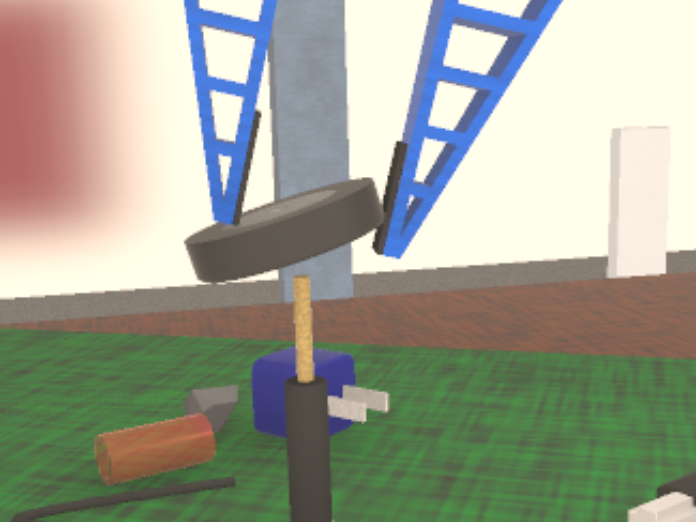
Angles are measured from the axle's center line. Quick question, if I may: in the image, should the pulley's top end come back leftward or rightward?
It should come back 16° rightward.
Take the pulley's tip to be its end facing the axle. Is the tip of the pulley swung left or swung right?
It's swung right.
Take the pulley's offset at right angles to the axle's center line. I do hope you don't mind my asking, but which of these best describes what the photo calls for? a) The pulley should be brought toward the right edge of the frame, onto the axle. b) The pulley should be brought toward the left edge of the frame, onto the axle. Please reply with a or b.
a
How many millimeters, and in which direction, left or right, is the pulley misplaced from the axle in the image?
2 mm, left
